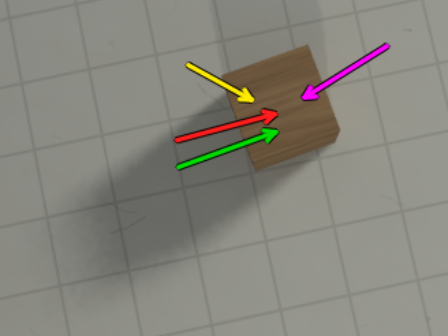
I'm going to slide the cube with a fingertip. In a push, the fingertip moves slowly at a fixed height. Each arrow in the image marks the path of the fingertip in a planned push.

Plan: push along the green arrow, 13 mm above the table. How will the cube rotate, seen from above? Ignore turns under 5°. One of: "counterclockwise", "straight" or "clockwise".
counterclockwise
